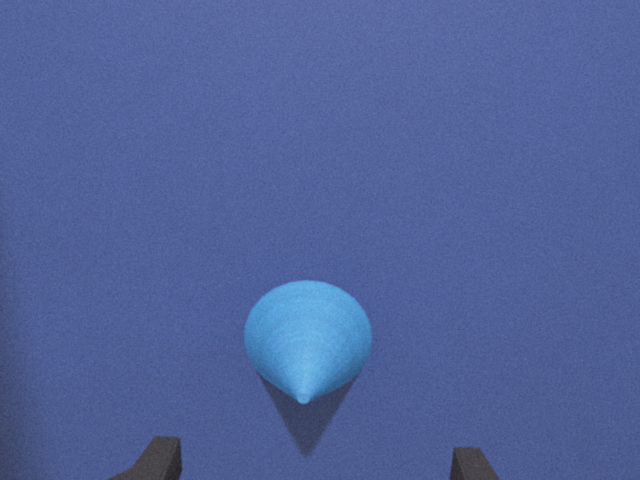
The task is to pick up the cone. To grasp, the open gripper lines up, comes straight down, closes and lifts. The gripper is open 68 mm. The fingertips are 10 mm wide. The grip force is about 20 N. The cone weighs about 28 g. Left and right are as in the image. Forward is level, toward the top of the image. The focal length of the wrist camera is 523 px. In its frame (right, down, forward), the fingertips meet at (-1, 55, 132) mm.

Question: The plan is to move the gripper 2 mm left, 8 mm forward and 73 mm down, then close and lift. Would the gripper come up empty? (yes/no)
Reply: yes
